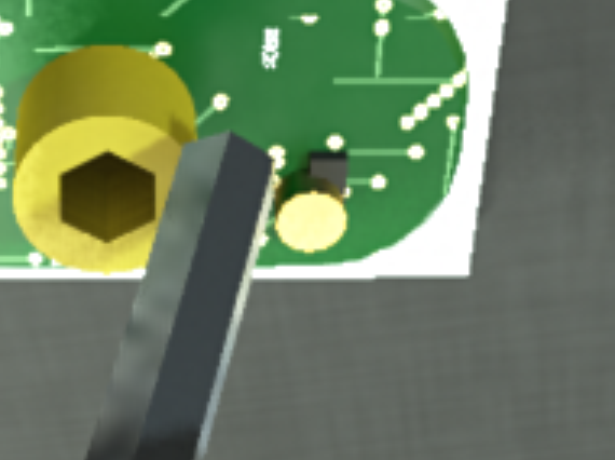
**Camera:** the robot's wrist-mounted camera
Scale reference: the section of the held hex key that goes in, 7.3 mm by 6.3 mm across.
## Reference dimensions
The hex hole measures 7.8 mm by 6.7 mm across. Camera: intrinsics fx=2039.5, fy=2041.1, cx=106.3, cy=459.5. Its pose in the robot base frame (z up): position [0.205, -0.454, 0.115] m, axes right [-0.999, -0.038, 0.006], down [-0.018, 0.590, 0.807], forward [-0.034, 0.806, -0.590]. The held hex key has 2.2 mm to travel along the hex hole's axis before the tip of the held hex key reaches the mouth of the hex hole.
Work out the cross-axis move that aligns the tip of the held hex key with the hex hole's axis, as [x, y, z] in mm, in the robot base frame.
[8.2, 4.2, 0.9]
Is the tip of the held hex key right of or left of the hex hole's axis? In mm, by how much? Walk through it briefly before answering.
Leading end at [230, 166], hex hole at [107, 197]
Gap along the axis ≈ 2.2 mm
Pushed straight in, it lands at [228, 149]
Its miss has a component of 123.9 px right
Scale that way ≈ 14.39 px/mm
Offset = 123.9 / 14.39 = 8.6 mm
Answer: Right, 8.6 mm
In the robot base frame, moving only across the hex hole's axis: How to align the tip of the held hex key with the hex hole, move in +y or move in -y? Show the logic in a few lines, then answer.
Move right ≈ -8.6 mm, along [-1.00, -0.10, -0.01]
Move away from the camera ≈ 3.4 mm, along [-0.10, 0.97, 0.23]
y: -8.6 × -0.1 + 3.4 × 0.97 = 4.2 mm
Answer: +y
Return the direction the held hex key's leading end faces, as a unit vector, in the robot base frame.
[-0.24, 0.02, -0.97]
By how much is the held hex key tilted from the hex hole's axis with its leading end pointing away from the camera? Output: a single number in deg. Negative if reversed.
-11
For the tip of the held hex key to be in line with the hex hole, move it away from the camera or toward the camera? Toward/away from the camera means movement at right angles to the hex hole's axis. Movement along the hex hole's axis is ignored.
Away
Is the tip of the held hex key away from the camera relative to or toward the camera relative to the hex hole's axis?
Toward
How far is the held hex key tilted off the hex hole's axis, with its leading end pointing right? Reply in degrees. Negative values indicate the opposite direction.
15
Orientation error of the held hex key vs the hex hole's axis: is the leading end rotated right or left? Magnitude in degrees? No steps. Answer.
Right, 15°
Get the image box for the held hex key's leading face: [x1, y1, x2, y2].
[191, 133, 270, 197]
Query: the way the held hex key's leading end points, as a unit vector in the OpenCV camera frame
[0.23, -0.77, 0.60]
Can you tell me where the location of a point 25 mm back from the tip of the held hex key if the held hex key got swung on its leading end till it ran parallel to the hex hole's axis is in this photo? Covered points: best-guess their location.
[252, 396]
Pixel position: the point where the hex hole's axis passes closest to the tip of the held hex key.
[107, 215]
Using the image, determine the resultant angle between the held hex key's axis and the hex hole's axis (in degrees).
18°
